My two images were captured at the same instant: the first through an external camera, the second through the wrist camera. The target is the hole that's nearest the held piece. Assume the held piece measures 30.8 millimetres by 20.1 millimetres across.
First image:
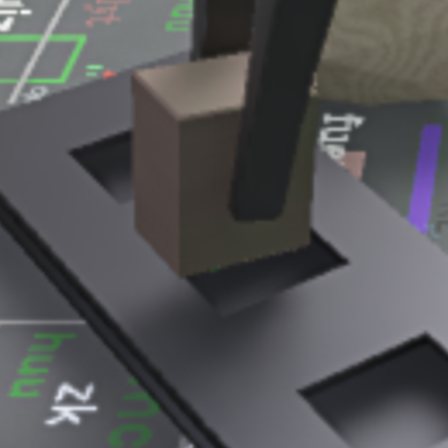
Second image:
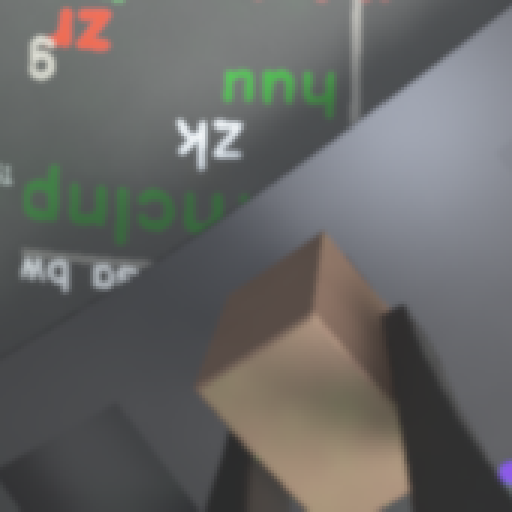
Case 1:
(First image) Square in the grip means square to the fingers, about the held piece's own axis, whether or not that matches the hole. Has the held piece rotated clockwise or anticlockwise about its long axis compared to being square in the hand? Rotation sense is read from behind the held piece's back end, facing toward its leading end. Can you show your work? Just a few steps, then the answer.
Across its leading end, its midline runs from [158, 254] to [284, 224]
Square in the fingers, that would run from [155, 250] to [287, 228]
So it's rolled about 7° anticlockwise
So: Anticlockwise
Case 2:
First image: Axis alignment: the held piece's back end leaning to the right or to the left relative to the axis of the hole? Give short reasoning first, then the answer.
Leading end at [223, 239]
30 mm back along its center line: [225, 117]
If it were straight, that would be at [197, 118]
The difference has a component of 28.0 px to the right
At about 5.04 px/mm, that's 28.0 / 5.04 = 5.6 mm
Its back end leans asin(5.6 / 30) = 11° that way, so its leading end points to the left
So: Right
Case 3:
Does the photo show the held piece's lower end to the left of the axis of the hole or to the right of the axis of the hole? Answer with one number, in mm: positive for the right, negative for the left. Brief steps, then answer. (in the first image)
Leading end at [223, 239], hole at [265, 267]
Gap along the axis ≈ 9.7 mm
Pushed straight in, it lands at [230, 275]
Its miss has a component of 35.4 px to the left
Scale that way ≈ 4.65 px/mm
Offset = 35.4 / 4.65 = 7.6 mm
So: -7.6
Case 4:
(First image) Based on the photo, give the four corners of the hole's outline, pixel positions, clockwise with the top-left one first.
[178, 271], [304, 220], [351, 263], [222, 317]
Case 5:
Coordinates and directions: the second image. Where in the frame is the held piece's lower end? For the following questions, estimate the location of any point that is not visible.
[331, 328]
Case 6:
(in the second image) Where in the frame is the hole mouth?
[350, 354]
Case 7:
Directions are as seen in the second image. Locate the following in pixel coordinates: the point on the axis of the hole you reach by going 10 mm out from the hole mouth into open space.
[347, 367]
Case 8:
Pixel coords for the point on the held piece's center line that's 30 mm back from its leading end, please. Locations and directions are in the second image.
[324, 405]
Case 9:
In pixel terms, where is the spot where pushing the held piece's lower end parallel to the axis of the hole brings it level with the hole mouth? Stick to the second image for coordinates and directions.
[335, 316]
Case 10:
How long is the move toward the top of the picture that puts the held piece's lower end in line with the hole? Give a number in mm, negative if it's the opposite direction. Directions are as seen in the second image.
-7.2
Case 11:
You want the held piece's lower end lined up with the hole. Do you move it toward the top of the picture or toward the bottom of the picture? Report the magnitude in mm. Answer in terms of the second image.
Down, 7.2 mm
